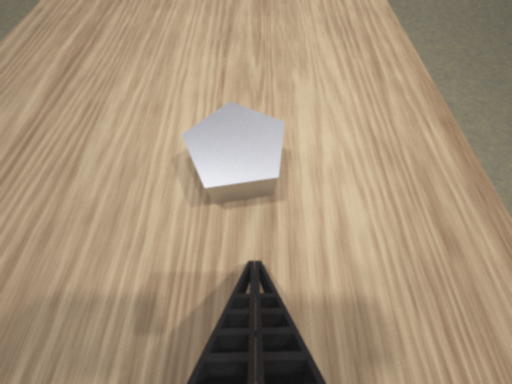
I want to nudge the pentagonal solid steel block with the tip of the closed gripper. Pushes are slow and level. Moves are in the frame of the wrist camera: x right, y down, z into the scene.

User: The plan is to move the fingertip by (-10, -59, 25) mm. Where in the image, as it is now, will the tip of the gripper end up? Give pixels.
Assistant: (241, 177)

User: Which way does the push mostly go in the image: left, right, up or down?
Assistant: up

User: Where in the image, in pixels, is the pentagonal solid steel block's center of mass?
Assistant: (238, 154)

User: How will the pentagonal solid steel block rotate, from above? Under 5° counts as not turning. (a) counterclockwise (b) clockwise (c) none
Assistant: c
